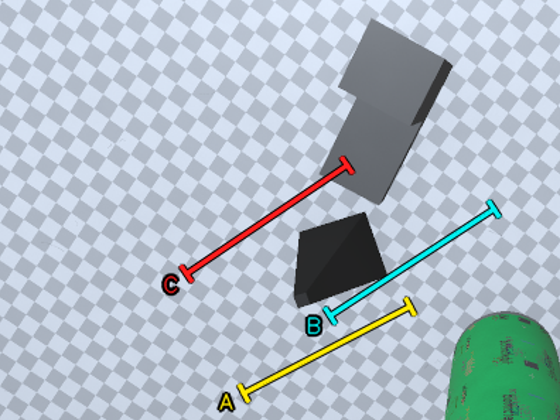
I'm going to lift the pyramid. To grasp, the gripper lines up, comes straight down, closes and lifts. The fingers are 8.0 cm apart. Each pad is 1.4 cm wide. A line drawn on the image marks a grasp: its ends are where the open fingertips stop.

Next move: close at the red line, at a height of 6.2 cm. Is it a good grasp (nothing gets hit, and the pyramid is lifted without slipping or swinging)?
No.
